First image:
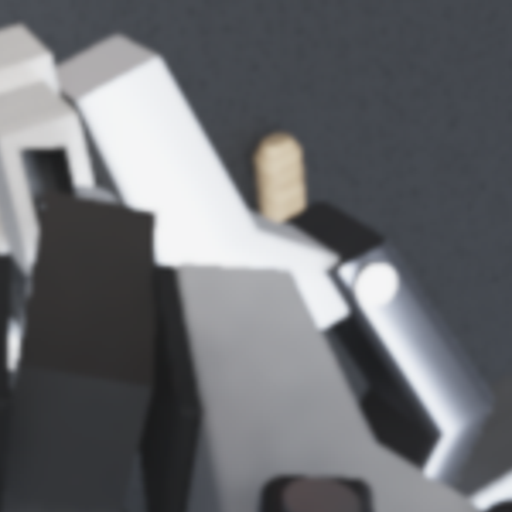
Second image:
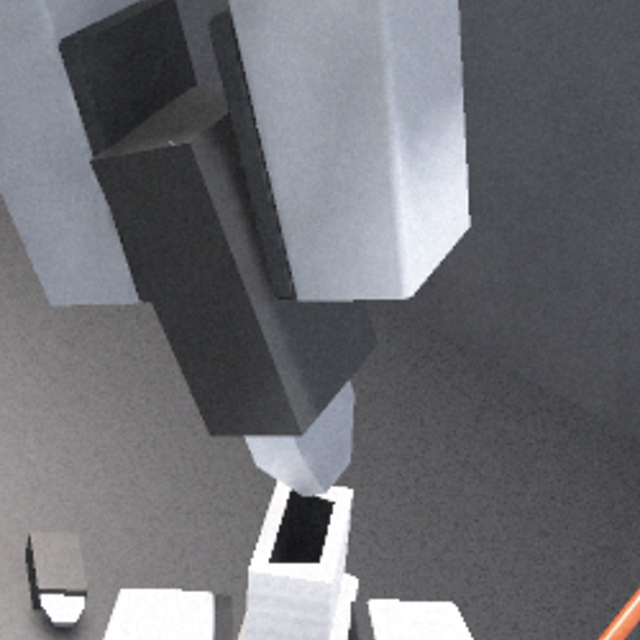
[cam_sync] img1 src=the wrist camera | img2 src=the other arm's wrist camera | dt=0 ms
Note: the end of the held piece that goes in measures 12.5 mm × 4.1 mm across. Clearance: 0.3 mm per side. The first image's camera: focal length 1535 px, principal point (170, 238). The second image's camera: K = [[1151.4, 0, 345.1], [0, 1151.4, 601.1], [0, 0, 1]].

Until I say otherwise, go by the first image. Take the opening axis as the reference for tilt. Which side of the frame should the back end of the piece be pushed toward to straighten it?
Right

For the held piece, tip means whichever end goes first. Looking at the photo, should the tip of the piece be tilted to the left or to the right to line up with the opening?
To the left.

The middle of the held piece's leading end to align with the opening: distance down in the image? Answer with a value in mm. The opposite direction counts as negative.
0.8

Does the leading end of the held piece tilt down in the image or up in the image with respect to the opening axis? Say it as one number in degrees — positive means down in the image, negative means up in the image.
-7

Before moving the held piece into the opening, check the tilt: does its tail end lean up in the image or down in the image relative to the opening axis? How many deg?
7° down

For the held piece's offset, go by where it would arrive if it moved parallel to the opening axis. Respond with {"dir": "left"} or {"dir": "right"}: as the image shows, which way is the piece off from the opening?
{"dir": "right"}

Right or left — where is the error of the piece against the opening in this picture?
Right

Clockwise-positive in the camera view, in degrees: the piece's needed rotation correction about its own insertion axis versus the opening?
-21°

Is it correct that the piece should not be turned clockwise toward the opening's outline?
Yes

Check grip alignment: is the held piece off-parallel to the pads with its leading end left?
no
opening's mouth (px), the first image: (55, 203)
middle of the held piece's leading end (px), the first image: (92, 215)
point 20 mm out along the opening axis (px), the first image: (128, 294)
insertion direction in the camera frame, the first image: [-0.36, -0.40, 0.84]
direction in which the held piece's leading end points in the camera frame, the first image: [0.01, -0.53, 0.85]
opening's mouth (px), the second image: (304, 527)
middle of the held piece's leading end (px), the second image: (329, 477)
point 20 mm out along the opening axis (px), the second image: (320, 330)
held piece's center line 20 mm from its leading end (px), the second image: (253, 277)
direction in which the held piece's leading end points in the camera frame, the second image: [0.30, 0.76, 0.58]
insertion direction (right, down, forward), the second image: [-0.09, 0.79, 0.61]
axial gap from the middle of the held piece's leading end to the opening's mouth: 5.6 mm
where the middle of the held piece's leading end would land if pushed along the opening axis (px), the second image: (324, 527)
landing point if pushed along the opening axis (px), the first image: (73, 192)

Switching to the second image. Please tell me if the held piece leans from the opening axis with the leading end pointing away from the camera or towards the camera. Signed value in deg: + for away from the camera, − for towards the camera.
1
